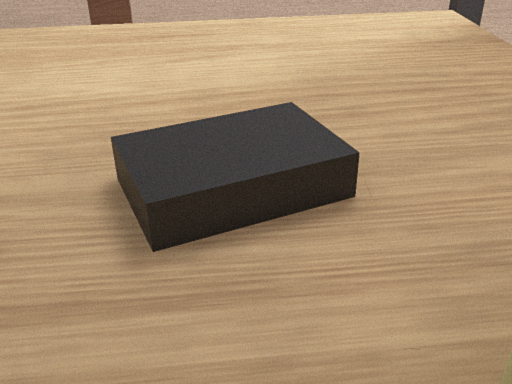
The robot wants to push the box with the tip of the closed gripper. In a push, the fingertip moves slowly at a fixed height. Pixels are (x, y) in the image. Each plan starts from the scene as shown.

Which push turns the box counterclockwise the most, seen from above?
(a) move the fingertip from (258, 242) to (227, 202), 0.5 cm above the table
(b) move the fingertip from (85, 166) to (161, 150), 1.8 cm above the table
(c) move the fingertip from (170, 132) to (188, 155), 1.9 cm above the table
(c)
